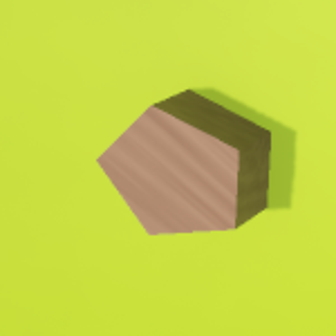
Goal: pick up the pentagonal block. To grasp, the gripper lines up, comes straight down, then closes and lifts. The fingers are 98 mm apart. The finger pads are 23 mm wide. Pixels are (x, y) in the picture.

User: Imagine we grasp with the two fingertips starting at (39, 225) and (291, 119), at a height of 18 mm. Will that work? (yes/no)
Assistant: no
